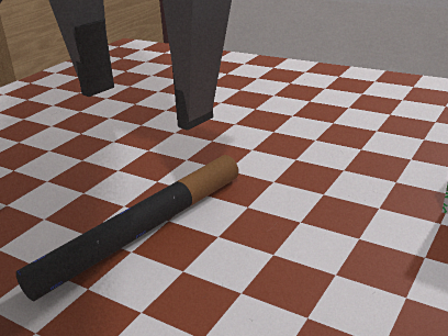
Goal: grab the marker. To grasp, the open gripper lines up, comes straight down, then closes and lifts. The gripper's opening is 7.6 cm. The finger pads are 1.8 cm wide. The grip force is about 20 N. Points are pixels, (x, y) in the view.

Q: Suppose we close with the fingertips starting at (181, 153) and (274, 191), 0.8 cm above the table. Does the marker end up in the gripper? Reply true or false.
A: true
